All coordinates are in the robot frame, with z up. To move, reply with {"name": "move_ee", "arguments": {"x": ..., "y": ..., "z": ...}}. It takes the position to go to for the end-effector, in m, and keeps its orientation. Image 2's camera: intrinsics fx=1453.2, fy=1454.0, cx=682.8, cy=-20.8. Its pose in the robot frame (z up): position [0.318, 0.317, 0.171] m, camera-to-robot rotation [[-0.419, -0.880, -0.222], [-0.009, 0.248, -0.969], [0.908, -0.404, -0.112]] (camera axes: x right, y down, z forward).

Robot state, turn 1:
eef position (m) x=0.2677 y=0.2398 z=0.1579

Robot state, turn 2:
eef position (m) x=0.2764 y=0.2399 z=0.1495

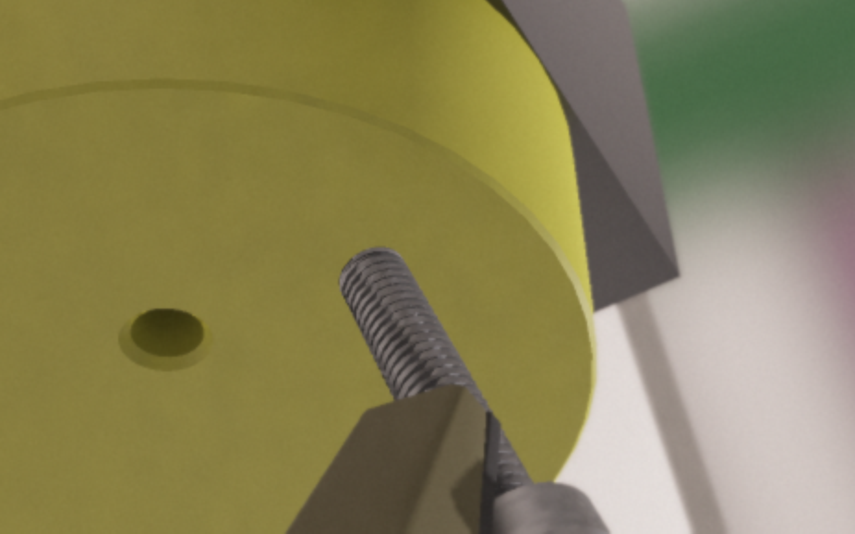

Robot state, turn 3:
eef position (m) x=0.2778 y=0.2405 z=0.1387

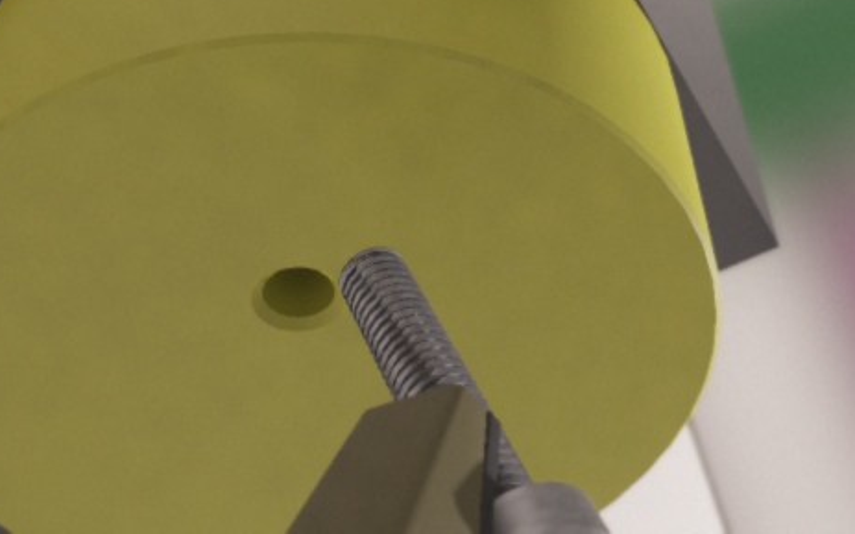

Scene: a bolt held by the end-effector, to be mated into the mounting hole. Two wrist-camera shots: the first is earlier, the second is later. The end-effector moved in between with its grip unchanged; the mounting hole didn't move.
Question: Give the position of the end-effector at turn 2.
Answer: x=0.2764 y=0.2399 z=0.1495
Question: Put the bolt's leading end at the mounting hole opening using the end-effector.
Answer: {"name": "move_ee", "arguments": {"x": 0.2754, "y": 0.2319, "z": 0.1288}}
